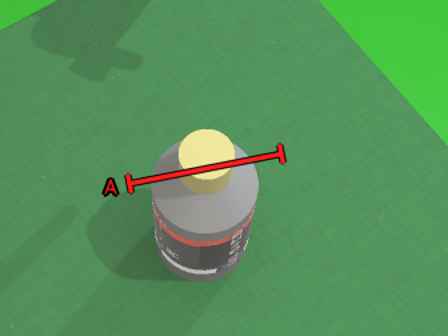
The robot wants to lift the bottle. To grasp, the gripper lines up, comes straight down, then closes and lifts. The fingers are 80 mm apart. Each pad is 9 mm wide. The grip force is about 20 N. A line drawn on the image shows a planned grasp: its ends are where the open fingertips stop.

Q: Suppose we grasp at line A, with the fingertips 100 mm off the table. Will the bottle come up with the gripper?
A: Yes.
